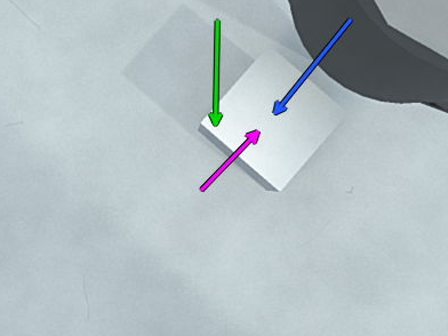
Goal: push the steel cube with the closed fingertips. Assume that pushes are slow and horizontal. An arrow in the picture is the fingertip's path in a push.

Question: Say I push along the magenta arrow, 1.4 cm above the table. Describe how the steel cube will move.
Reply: It slides along with almost no turn.
